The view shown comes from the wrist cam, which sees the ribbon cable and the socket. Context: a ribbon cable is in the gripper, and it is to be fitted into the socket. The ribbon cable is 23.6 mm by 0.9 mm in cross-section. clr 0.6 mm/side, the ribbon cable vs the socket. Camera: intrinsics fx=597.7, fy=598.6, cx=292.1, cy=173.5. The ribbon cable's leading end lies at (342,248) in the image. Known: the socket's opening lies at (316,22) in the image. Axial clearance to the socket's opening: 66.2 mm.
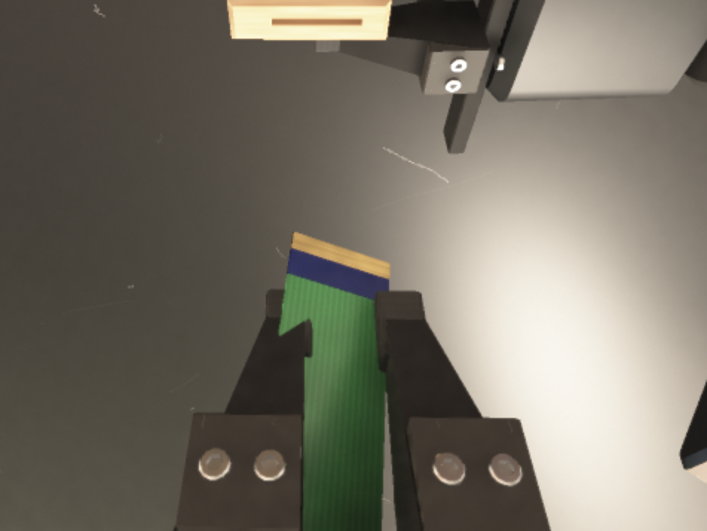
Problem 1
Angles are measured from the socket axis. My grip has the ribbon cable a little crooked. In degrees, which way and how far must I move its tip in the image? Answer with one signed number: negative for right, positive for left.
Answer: 6°
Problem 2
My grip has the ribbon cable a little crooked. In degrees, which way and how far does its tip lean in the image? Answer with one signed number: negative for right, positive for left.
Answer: -6°
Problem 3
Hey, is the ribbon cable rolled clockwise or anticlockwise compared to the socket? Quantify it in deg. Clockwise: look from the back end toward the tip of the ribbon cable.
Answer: clockwise, 24°
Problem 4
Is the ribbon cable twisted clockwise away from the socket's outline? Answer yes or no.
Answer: Yes
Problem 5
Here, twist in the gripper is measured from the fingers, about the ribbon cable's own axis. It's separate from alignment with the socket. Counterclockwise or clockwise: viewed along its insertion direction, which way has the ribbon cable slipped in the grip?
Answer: It has slipped clockwise in the grip.
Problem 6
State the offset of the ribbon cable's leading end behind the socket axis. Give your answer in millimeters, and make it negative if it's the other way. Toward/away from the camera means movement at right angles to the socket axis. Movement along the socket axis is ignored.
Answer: +9.5
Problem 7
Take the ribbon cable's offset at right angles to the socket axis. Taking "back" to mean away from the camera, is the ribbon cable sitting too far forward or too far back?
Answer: too far back
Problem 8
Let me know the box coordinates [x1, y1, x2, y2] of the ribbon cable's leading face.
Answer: [293, 231, 389, 264]
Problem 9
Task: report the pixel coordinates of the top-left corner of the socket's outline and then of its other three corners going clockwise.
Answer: (271,19), (362,19), (361,25), (272,25)
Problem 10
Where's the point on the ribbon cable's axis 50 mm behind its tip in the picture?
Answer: (320,503)
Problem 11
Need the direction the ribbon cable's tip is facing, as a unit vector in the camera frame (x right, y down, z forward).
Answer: [0.12, -0.79, 0.60]
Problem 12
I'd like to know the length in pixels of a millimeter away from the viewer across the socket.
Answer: 2.9
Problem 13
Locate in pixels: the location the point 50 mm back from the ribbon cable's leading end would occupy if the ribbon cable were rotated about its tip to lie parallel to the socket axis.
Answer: (350,505)
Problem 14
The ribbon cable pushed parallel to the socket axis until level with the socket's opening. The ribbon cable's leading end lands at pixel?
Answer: (335,48)
